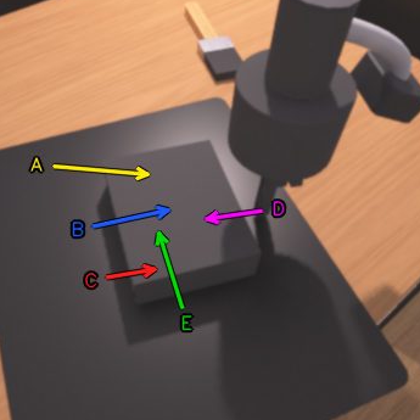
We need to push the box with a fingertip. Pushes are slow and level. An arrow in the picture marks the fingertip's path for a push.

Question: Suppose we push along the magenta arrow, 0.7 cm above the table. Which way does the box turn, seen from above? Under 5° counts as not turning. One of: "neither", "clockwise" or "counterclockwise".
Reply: neither

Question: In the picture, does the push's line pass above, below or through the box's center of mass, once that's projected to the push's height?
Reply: Through it

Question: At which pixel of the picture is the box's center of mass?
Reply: (176, 215)

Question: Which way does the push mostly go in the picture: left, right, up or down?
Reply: left
